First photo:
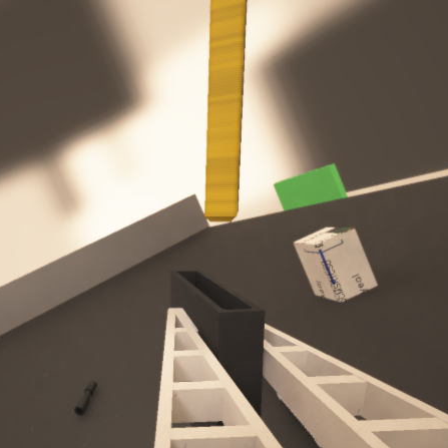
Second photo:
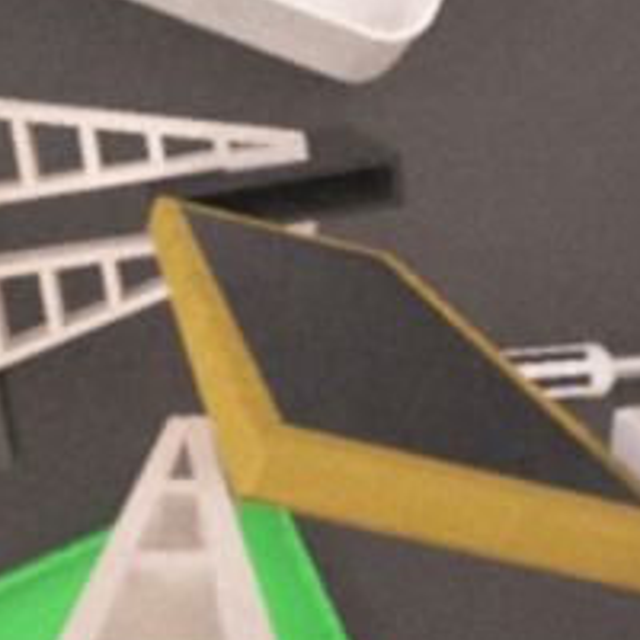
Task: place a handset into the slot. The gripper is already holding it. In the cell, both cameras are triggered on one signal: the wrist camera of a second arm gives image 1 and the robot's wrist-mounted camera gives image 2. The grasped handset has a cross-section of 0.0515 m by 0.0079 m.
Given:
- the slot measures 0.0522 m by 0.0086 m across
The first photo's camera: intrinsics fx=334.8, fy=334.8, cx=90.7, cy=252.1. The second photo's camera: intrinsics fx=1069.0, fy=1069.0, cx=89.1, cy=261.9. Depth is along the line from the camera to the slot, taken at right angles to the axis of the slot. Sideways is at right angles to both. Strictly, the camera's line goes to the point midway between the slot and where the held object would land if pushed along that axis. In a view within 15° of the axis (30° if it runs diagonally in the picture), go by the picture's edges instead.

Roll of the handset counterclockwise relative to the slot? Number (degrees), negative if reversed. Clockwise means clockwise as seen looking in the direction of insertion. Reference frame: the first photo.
-24

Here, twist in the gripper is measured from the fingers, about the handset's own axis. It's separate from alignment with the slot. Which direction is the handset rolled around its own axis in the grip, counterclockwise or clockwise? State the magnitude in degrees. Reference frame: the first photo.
16 deg clockwise

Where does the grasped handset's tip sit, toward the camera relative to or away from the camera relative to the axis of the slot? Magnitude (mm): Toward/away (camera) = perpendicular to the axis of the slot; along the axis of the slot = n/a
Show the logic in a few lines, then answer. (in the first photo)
The first photo: tip at [224, 217], slot at [206, 286]
The second photo: tip at [270, 242], slot at [281, 200]
Let g be the gap along the axis, d the offset away from the first photo's camera, and s the offset to the right in the first photo
s ≈ 5.3 mm
In the first photo it looks 22.5 mm out along the axis: 0.97 g + 0.25 d - 0.01 s = 22.5
In the second photo it looks 4.7 mm out along the axis: 0.27 g + 0.79 d + 0.55 s = 4.7
Solving: g = 24.9 mm, d = -6.2 mm
Answer: 6.2 mm toward
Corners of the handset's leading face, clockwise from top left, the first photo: [209, 222], [219, 214], [234, 214], [231, 222]
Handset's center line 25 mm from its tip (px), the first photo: [227, 138]
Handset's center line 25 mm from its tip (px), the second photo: [295, 276]
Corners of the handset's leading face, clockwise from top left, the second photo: [161, 201], [384, 258], [376, 281], [154, 226]
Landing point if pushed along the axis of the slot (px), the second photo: [251, 217]
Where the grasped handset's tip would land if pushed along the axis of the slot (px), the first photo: [222, 291]

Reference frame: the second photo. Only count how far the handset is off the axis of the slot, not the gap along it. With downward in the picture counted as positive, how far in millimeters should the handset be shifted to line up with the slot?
-4.0 mm

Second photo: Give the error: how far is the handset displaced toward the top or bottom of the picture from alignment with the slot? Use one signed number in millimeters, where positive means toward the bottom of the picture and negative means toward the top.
+4.0 mm
